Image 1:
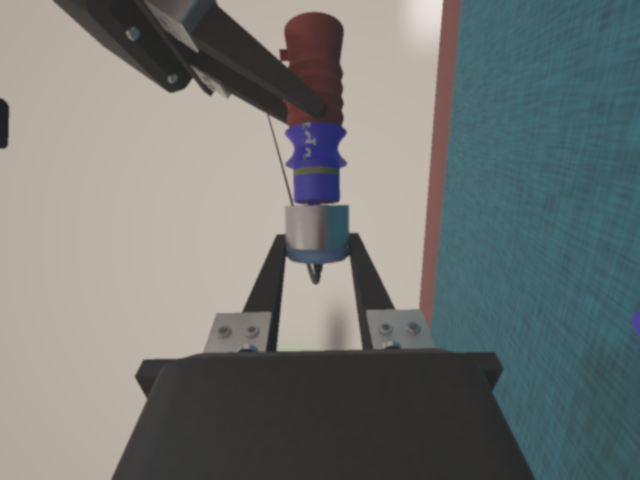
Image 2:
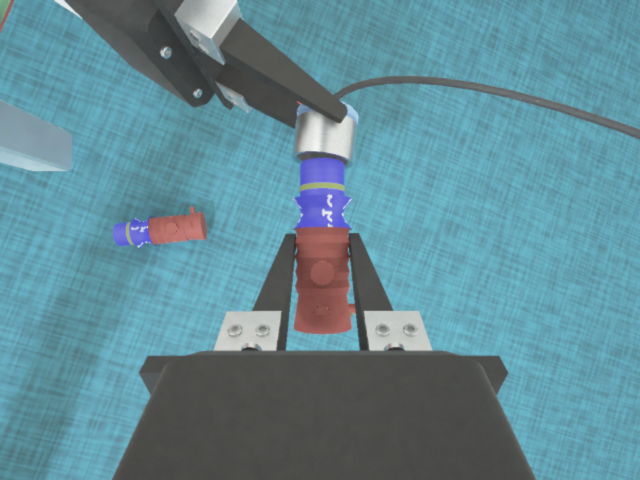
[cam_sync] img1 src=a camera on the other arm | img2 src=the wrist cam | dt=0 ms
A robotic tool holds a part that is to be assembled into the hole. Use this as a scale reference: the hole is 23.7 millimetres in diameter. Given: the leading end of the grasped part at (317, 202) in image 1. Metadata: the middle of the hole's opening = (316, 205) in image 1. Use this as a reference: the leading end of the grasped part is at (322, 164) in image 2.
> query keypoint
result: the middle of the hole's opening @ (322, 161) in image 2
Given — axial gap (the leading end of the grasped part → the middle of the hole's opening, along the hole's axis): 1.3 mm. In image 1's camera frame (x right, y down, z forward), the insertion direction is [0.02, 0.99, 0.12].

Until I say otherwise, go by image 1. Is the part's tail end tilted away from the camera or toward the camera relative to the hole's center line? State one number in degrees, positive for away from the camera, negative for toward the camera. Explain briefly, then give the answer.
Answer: Tip at (317, 202)
50 mm back along its center line: (315, 89)
If it were straight, that would be at (314, 83)
The difference has a component of 5.1 px away from the camera
At about 0.83 px/mm, that's 5.1 / 0.83 = 6.1 mm
Its tail end leans asin(6.1 / 50) = 7° that way, so its tip points toward the camera
So: 7
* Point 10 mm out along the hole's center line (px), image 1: (316, 182)
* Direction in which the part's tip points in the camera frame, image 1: [0.02, 1.00, 0.00]
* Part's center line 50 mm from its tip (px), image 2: (322, 272)
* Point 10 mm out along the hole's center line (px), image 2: (319, 182)
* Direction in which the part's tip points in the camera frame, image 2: [0.00, -1.00, 0.04]
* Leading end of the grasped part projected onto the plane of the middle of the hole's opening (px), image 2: (322, 161)
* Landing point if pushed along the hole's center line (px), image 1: (317, 205)
